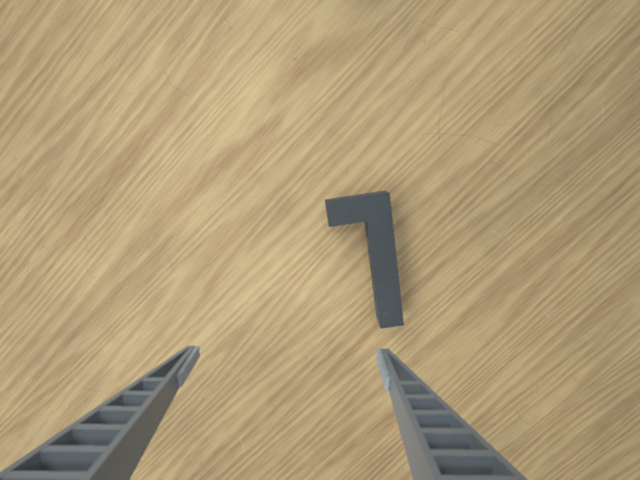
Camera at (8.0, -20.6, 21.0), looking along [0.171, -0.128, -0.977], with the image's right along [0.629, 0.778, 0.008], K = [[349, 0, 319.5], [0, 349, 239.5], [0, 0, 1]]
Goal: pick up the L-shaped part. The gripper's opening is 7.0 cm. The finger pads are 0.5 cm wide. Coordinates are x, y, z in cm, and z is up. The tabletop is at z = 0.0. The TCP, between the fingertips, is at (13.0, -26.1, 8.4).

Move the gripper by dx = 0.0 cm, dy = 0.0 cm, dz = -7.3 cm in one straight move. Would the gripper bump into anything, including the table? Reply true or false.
false
